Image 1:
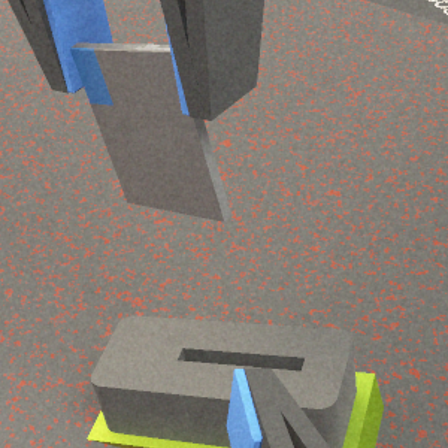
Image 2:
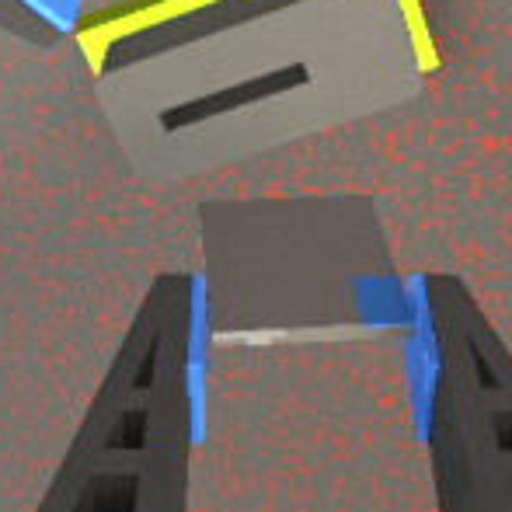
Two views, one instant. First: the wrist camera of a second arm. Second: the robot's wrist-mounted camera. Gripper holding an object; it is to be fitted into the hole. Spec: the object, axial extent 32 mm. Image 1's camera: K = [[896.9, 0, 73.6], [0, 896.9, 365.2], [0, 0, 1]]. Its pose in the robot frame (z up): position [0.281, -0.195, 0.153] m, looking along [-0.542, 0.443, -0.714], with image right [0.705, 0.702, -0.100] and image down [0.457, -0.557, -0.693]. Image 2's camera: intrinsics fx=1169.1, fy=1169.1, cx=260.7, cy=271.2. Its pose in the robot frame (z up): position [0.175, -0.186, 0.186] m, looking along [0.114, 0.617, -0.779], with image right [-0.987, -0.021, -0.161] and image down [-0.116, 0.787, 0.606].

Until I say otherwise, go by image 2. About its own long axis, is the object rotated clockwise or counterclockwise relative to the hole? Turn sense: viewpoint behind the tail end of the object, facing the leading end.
Clockwise

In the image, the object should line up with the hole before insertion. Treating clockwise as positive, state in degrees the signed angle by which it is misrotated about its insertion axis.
+21.8°

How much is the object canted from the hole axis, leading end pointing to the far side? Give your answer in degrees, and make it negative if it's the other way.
2.4

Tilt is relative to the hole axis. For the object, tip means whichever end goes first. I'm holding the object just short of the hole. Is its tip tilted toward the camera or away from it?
Away from the camera.

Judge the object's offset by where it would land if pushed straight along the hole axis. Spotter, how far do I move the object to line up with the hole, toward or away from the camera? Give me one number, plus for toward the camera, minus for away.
-0.7 mm

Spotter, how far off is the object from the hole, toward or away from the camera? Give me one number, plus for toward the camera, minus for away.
+0.7 mm
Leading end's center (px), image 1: (177, 209)
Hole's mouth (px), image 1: (239, 359)
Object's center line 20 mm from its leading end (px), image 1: (144, 112)
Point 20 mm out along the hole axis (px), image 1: (225, 282)
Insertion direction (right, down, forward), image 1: [0.26, 0.72, 0.65]
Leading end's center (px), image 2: (283, 204)
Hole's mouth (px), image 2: (233, 97)
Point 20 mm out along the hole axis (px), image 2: (230, 156)
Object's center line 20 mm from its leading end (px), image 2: (301, 280)
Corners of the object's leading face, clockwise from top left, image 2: (197, 200), (369, 194), (368, 207), (197, 214)
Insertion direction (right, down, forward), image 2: [0.00, -0.56, 0.83]
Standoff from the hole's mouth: 34.9 mm
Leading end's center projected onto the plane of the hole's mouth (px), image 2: (280, 94)
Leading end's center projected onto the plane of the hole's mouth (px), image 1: (207, 348)
